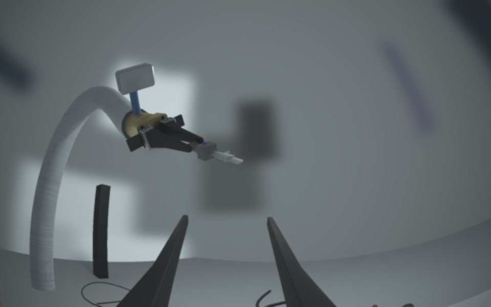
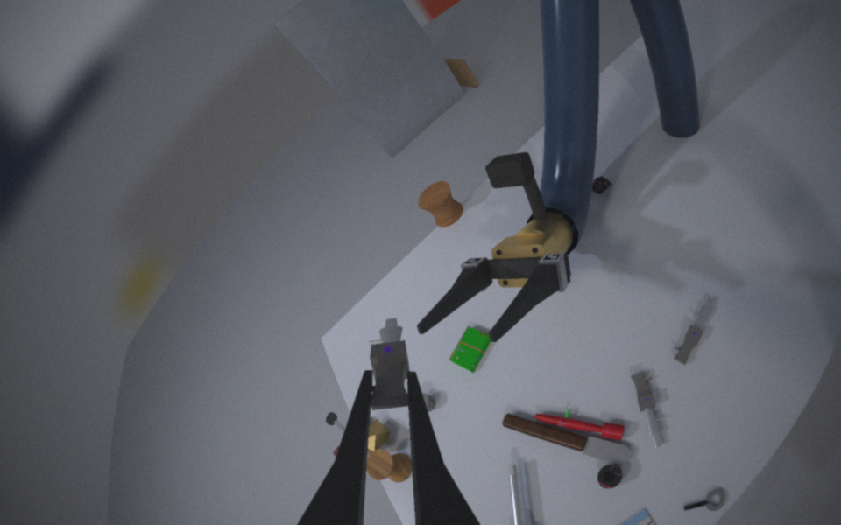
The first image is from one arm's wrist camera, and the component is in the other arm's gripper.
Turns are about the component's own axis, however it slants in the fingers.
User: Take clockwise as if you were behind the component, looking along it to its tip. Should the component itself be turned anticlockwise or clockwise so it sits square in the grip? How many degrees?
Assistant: clockwise, 10 degrees
